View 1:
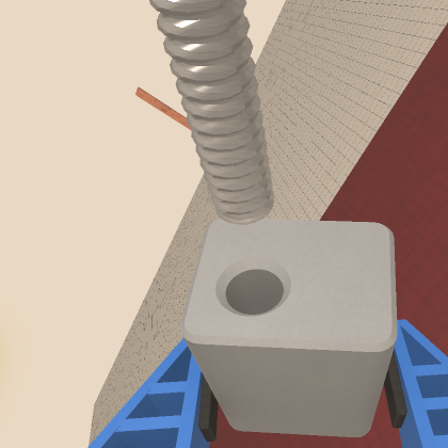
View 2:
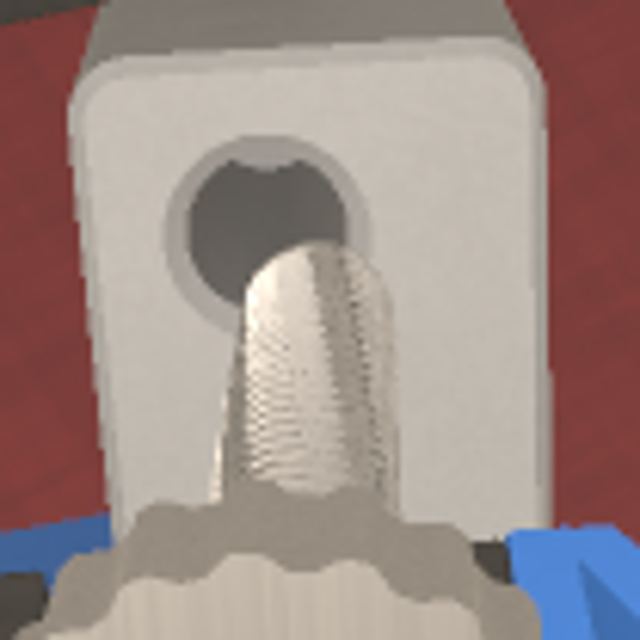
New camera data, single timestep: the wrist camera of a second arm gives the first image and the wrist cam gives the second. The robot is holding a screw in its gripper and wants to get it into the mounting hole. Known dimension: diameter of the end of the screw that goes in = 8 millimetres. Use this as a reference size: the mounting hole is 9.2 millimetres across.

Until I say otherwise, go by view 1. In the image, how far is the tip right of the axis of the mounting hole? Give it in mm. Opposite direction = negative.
1.1

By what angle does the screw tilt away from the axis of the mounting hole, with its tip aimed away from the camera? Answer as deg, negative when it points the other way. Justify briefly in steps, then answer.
If it were straight, the screw would be seen about 52° from end-on
It's seen about 50° from end-on
Its rear end leans 52 - 50 = 2° closer to the camera, so its tip points farther from the camera
Answer: 2

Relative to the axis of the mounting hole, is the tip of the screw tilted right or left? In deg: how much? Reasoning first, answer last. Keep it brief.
Tip at (244, 204)
20 mm back along its center line: (201, 14)
If it were straight, that would be at (206, 9)
The difference has a component of 5.7 px left
At about 11.63 px/mm, that's 5.7 / 11.63 = 0.5 mm
Its rear end leans asin(0.5 / 20) = 1° that way, so its tip points right
Answer: right, 1°

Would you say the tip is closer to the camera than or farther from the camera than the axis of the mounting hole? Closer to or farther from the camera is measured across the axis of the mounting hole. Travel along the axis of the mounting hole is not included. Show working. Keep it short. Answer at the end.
View 1: tip at (244, 204), mounting hole at (253, 285)
View 2: tip at (318, 314), mounting hole at (268, 239)
Let g be the gap along the axis, d the offset away from view 1's camera, and s the offset to the right in view 1
s ≈ 1.1 mm
In view 1 it looks 10.3 mm out along the axis: 0.67 g + 0.75 d - 0.01 s = 10.3
In view 2 it looks 2.5 mm across the axis (right is positive): 0.94 d + 0.33 s = 2.5
Solving: g = 12.8 mm, d = 2.3 mm
Answer: farther

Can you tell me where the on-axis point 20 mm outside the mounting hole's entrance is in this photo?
(227, 166)

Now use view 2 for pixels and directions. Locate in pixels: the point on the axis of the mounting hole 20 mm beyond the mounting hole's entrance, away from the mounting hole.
(269, 352)

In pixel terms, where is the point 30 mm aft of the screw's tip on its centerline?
(302, 532)

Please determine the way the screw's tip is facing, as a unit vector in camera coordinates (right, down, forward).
[0.00, -0.47, 0.88]

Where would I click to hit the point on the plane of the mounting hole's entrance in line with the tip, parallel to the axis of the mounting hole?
(313, 245)

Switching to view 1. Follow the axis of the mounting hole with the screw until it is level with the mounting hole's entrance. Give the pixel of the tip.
(258, 273)
